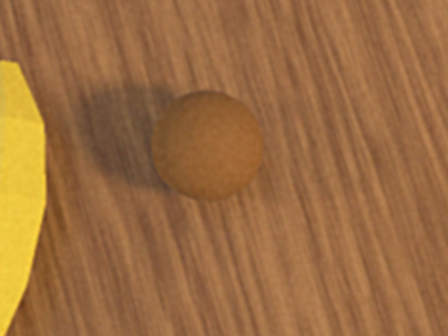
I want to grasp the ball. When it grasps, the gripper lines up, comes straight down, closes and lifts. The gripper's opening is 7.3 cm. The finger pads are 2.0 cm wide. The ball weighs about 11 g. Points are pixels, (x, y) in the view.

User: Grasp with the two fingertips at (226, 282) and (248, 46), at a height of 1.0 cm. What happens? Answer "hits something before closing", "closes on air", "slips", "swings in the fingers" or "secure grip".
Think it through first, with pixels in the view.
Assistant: Way in: clear.
The fingers overlap it by 2.3 cm from their tips.
Width at the pads: 3.2 cm
Once gripped, the pads press on it head-on.
Weight: about 11 g
Center of mass: (208, 145), 0.8 cm horizontally from the middle of where it's gripped
The pads can hold that.
Answer: secure grip
